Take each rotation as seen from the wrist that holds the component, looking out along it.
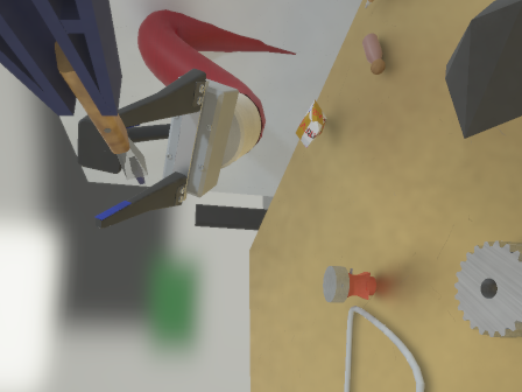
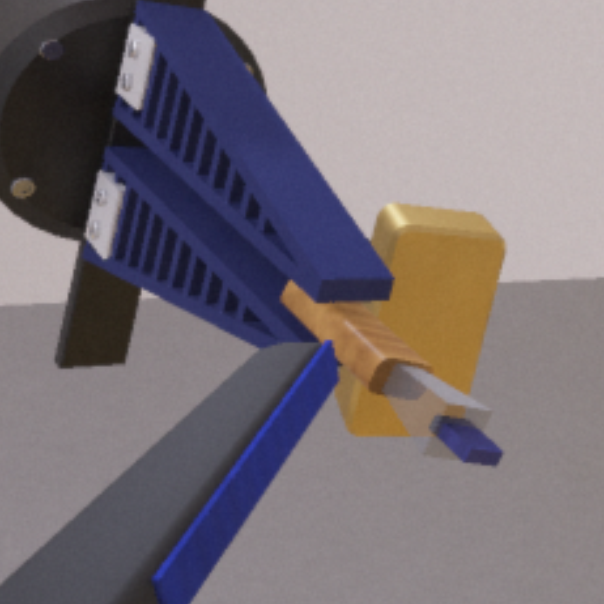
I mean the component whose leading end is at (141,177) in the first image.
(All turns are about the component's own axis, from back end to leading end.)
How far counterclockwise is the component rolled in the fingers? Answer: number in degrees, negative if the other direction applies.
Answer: 15

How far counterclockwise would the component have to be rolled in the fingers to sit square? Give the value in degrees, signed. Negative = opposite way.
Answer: -15

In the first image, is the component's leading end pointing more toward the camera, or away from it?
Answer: away
